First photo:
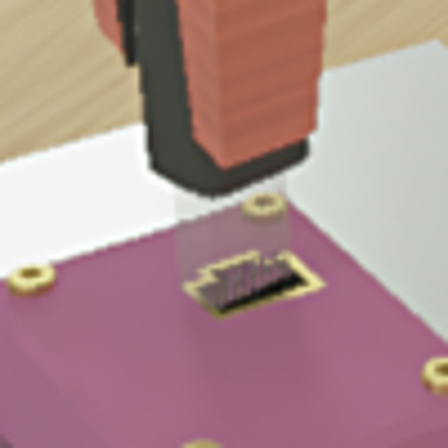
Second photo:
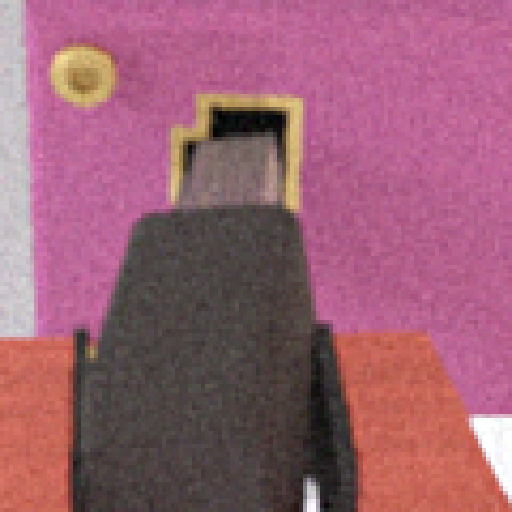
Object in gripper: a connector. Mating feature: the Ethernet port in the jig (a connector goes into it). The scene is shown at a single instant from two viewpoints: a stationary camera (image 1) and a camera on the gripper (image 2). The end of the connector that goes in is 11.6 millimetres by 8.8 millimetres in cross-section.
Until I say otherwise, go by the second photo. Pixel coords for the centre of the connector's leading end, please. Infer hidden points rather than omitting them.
(247, 195)

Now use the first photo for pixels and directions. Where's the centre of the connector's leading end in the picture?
(236, 283)

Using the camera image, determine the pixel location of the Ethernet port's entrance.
(253, 286)

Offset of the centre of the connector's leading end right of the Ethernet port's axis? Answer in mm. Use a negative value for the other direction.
-1.9

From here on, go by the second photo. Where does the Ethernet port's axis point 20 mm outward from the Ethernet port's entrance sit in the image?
(240, 294)

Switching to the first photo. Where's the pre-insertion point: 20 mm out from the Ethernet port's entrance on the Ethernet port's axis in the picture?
(248, 135)

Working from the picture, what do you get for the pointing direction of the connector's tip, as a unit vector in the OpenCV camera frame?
[0.03, 0.97, 0.26]

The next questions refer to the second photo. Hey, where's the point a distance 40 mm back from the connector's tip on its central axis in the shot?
(186, 499)

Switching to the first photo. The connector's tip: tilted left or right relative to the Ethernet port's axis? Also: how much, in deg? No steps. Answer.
Right, 2 deg

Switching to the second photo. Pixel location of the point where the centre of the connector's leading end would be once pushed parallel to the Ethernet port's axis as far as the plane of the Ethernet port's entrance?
(247, 188)

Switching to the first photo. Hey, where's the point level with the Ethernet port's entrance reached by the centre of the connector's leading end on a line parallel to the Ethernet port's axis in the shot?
(236, 291)

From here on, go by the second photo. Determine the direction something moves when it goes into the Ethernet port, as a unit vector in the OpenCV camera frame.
[0.07, -0.45, 0.89]

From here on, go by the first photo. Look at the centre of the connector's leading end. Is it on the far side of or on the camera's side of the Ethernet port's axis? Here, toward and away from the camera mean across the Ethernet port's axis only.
Camera's side

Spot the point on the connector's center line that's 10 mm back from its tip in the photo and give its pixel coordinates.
(231, 205)

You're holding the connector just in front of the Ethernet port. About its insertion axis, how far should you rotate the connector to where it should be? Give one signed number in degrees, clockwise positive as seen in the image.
+11°

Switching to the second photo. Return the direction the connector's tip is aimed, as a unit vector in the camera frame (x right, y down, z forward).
[0.14, -0.45, 0.88]

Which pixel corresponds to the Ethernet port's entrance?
(247, 167)

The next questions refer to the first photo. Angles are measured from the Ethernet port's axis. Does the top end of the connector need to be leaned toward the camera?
Yes
